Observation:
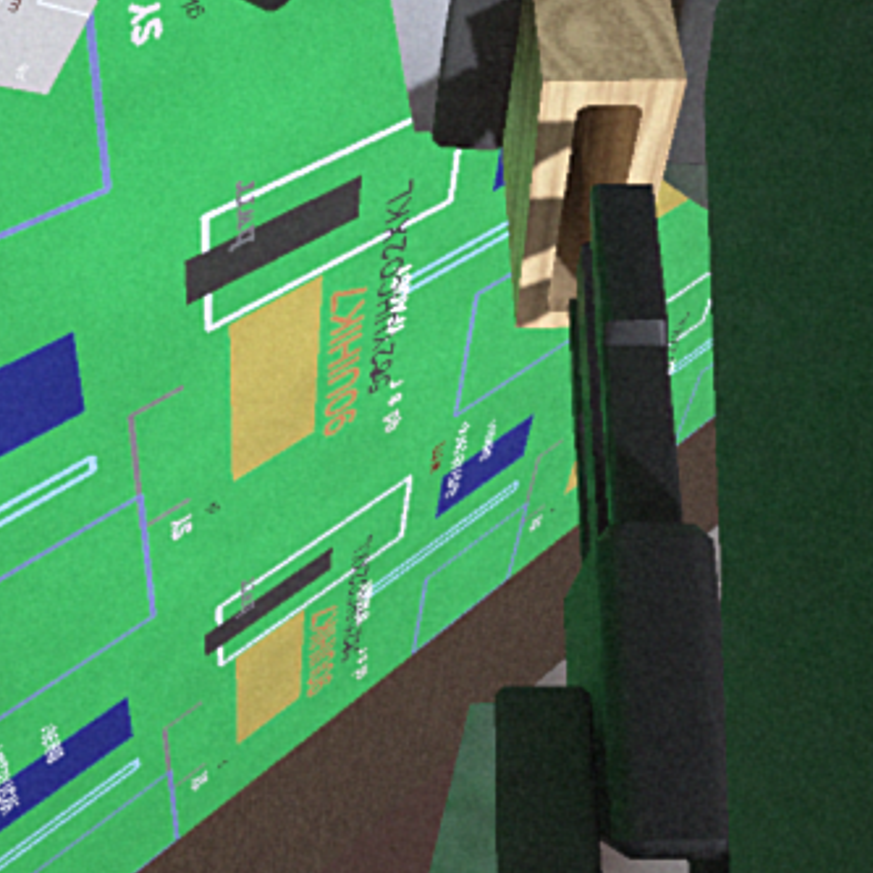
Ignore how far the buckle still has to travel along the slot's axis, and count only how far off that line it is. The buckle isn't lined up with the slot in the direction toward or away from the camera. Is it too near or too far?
Too near
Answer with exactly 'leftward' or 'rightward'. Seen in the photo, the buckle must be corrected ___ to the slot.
leftward
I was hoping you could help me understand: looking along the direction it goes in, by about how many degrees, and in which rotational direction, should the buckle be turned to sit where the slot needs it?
2° clockwise
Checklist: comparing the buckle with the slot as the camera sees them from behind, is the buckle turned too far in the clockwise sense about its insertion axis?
No
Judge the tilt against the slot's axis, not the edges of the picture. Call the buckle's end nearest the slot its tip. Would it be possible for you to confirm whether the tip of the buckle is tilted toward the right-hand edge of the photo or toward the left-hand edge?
It is tilted toward the right-hand edge.
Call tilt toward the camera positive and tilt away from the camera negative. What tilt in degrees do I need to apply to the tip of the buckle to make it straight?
-11°
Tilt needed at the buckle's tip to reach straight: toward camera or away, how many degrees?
Away, 11°
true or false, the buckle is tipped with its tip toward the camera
true
